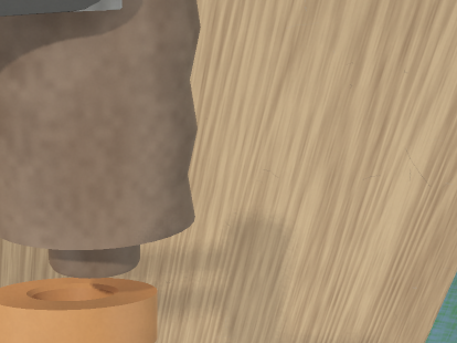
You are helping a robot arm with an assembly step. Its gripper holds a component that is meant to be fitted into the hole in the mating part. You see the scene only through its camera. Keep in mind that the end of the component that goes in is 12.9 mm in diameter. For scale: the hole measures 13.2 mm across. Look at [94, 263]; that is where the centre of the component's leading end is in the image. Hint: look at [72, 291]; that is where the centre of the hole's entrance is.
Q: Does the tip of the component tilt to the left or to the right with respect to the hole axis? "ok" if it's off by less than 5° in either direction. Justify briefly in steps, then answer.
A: Tip at [94, 263]
30 mm back along its center line: [83, 23]
If it were straight, that would be at [87, 28]
The difference has a component of 4.9 px to the left
At about 8.07 px/mm, that's 4.9 / 8.07 = 0.6 mm
Its rear end leans asin(0.6 / 30) = 1° that way, so its tip points to the right
So: ok
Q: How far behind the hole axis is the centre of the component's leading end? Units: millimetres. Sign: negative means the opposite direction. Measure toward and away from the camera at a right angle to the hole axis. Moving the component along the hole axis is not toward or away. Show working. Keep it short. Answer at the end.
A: Tip at [94, 263], hole at [72, 291]
Gap along the axis ≈ 5.7 mm
Pushed straight in, it lands at [96, 302]
Its miss has a component of 11.4 px toward the viewer
Scale that way ≈ 1.31 px/mm
Offset = 11.4 / 1.31 = 8.7 mm
So: -8.7
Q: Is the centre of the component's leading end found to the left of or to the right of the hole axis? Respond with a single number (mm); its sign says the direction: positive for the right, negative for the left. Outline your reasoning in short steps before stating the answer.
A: Tip at [94, 263], hole at [72, 291]
Gap along the axis ≈ 5.7 mm
Pushed straight in, it lands at [96, 302]
Its miss has a component of 22.9 px to the right
Scale that way ≈ 6.62 px/mm
Offset = 22.9 / 6.62 = 3.5 mm
So: 3.5
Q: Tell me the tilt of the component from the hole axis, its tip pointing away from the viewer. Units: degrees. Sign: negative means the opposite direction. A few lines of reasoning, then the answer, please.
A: If it were straight, the component would be seen about 82° from end-on
It's seen about 71° from end-on
Its rear end leans 82 - 71 = 11° toward the viewer, so its tip points away from the viewer
So: 11
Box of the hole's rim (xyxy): [30, 284, 114, 300]
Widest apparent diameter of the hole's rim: 84 px
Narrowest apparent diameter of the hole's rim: 16 px
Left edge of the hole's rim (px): [30, 293]
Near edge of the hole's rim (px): [72, 300]
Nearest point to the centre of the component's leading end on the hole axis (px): [71, 255]
